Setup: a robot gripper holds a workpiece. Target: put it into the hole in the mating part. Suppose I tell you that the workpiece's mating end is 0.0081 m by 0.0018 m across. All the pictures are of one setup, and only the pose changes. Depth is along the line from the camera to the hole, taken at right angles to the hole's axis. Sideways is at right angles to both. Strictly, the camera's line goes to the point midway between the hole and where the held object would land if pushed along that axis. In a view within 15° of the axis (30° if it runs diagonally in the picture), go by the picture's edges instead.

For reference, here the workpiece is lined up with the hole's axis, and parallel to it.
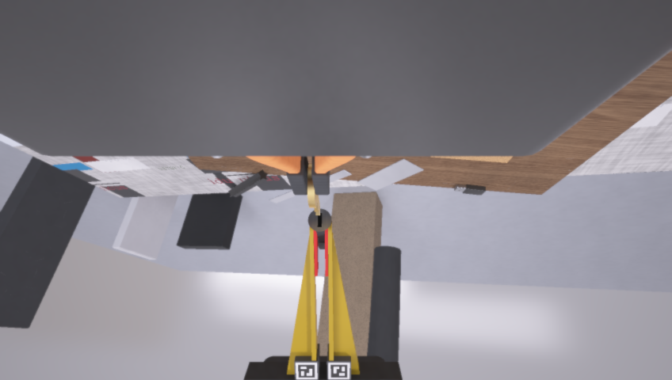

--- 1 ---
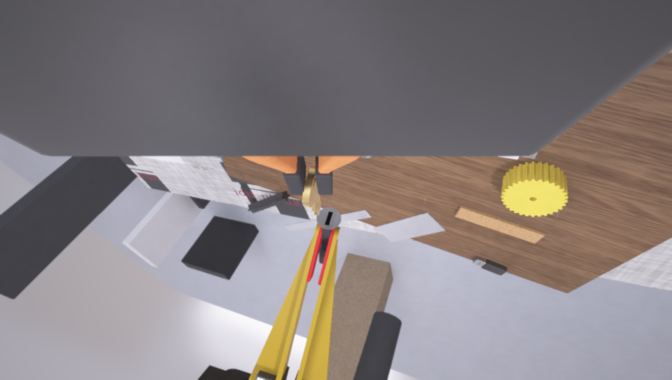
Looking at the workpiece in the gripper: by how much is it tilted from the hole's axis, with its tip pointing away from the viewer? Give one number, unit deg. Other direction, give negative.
11
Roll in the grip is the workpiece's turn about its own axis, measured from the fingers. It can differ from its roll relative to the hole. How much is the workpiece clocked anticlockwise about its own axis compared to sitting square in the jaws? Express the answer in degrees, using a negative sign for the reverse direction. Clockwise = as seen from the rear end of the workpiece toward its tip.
-14
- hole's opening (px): [328, 218]
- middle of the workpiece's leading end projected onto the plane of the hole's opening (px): [317, 218]
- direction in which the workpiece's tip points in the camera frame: [0.00, 0.33, 0.94]
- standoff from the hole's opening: 7 mm

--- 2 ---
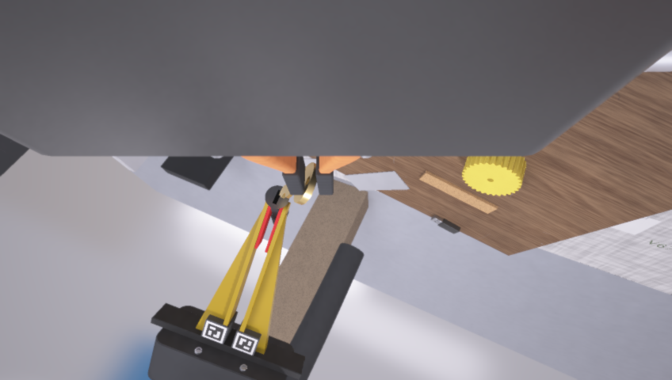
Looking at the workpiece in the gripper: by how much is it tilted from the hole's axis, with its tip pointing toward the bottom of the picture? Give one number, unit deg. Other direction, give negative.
-8
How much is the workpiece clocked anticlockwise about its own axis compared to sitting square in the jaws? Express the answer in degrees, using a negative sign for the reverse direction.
-19
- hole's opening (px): [277, 197]
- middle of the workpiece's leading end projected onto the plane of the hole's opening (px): [282, 199]
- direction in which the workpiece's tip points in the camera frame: [-0.41, 0.10, 0.91]
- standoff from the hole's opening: 12 mm

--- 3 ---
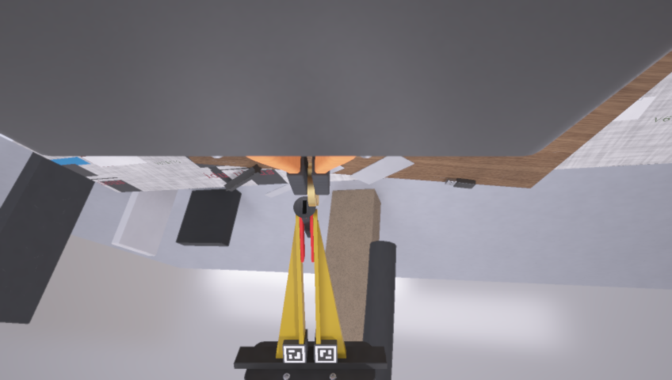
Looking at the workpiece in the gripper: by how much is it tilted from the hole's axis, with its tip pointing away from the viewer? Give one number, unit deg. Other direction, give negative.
7
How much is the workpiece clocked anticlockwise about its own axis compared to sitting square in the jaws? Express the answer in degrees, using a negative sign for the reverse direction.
0
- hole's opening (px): [304, 207]
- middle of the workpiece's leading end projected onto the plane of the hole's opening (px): [319, 212]
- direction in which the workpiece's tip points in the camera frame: [-0.01, 0.20, 0.98]
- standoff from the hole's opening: 20 mm

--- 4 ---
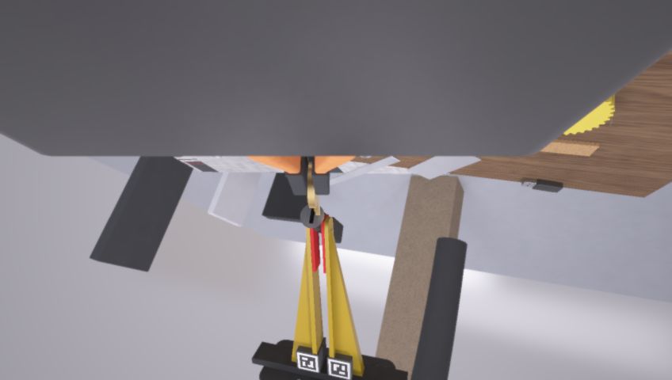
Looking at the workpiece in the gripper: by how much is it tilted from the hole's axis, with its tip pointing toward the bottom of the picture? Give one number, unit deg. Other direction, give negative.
3
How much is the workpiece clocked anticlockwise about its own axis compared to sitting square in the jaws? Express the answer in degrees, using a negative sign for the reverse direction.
0
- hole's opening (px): [312, 215]
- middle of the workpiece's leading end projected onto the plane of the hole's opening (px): [319, 214]
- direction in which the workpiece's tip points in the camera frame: [0.00, 0.33, 0.94]
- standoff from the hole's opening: 3 mm

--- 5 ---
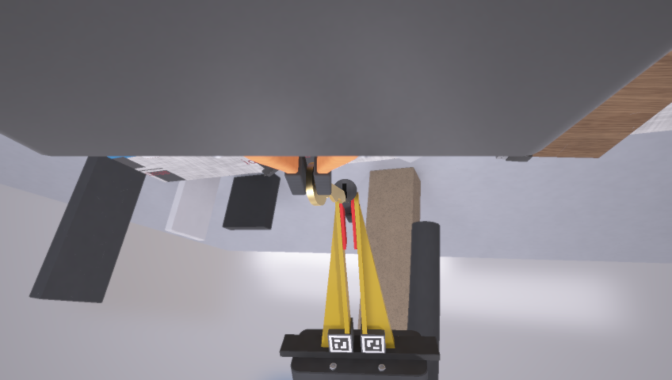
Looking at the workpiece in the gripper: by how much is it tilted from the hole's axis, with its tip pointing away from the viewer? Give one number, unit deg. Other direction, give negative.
2
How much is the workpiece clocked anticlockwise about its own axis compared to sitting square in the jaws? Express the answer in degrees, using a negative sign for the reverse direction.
1
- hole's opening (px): [344, 190]
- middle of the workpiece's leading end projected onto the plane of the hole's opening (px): [344, 200]
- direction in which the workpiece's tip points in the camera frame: [0.29, 0.17, 0.94]
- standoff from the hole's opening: 3 mm
